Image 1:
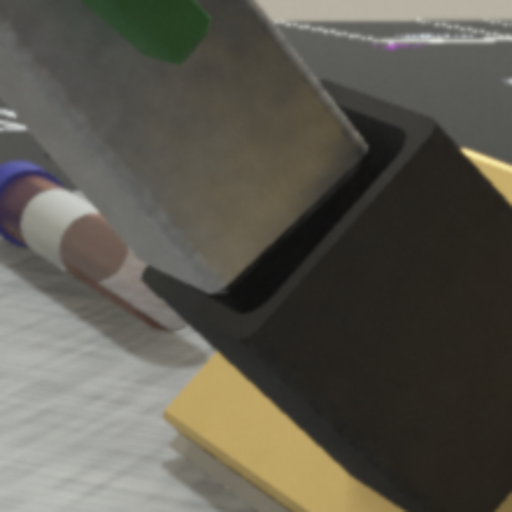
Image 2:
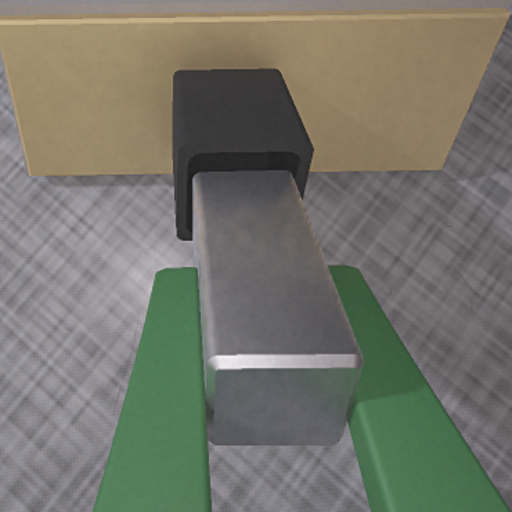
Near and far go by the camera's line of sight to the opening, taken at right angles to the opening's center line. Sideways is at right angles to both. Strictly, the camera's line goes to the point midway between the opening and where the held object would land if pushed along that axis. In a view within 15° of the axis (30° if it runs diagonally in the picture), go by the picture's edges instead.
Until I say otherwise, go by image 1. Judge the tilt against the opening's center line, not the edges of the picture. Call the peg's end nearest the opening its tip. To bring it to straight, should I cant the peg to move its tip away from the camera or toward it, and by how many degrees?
Tip away from the camera, 2°
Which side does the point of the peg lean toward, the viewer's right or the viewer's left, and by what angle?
The viewer's left, 6°
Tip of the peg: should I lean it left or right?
Right.
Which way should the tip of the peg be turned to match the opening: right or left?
Right
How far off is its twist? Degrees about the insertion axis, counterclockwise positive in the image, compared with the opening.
+2
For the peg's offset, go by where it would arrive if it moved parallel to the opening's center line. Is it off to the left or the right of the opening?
left
